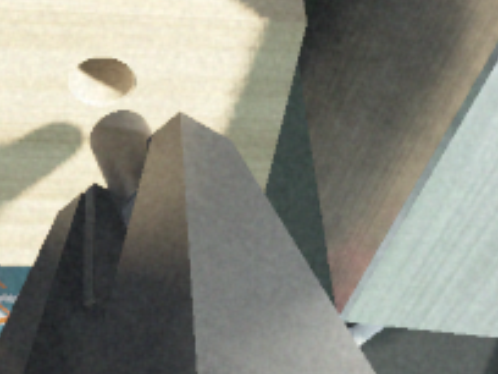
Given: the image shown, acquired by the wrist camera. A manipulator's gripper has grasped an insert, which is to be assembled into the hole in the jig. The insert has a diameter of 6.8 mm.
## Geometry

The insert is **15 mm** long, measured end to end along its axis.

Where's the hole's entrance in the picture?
(102, 82)
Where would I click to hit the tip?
(119, 137)
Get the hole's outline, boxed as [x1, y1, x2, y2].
[70, 59, 133, 104]
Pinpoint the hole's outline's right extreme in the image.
(133, 82)
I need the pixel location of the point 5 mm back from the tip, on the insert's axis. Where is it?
(131, 161)
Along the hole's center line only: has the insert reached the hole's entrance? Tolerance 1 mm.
No
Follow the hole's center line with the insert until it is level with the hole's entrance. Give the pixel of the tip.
(119, 92)
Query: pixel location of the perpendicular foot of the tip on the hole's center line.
(101, 127)
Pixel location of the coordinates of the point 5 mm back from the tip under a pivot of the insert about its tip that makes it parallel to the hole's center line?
(119, 172)
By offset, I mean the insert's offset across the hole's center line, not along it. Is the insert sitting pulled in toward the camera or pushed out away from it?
Pushed out away from the camera, 1.6 mm.
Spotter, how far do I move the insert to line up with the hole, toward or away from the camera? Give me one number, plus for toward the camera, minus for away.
+1.6 mm
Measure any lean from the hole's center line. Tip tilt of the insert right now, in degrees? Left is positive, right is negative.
+14°
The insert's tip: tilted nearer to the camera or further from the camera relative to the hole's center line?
Further
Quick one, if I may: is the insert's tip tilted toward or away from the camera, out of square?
Away
